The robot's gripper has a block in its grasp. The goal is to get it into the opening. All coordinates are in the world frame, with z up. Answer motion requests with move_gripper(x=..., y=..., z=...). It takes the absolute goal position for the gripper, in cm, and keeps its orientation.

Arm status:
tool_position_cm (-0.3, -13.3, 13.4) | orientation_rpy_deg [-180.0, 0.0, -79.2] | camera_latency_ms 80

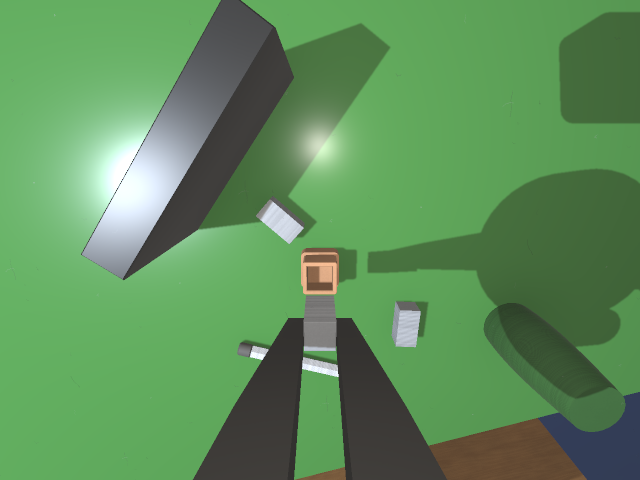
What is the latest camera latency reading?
80 ms
